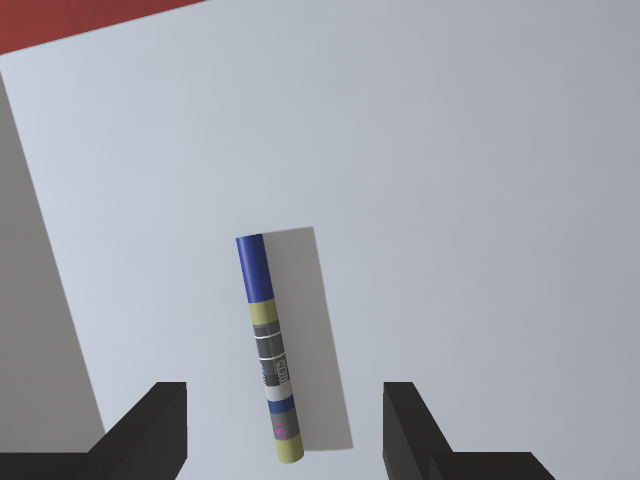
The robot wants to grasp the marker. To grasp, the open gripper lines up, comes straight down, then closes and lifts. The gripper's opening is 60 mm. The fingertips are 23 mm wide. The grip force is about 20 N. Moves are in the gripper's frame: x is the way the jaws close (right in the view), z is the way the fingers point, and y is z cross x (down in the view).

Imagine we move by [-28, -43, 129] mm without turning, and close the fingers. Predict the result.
It's held firmly, and lifts cleanly.
